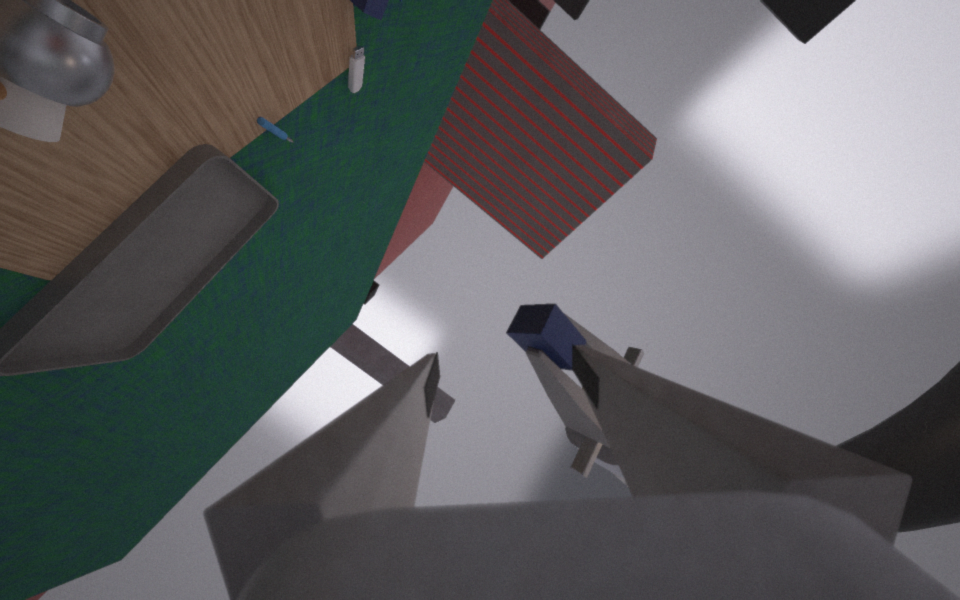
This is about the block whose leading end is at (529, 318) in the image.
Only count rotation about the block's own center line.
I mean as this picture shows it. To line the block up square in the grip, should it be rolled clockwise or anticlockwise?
clockwise
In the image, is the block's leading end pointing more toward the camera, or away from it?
toward
